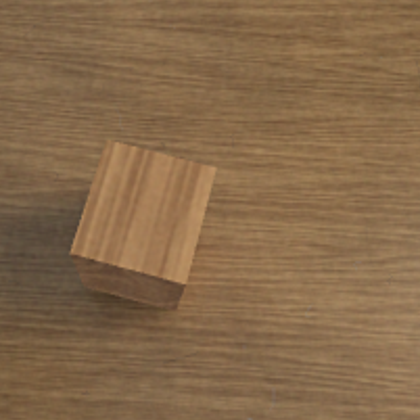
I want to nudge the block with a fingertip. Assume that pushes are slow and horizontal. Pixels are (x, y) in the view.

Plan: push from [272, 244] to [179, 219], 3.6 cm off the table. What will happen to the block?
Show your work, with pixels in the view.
In the view, it goes mostly left.
The center of mass is at [144, 233].
The push's line passes above the center of mass.
Pushing left, above the center of mass, turns it counterclockwise.
Answer: It slides, and turns counterclockwise by about 25° (seen from above).
